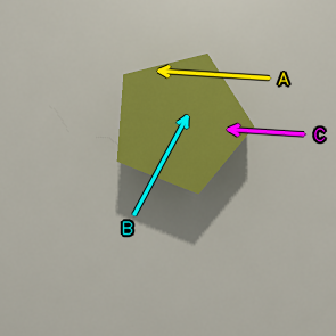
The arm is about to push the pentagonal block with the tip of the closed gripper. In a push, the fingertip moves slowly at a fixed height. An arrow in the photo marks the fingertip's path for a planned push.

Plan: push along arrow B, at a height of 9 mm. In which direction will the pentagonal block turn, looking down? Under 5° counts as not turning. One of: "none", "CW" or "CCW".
none
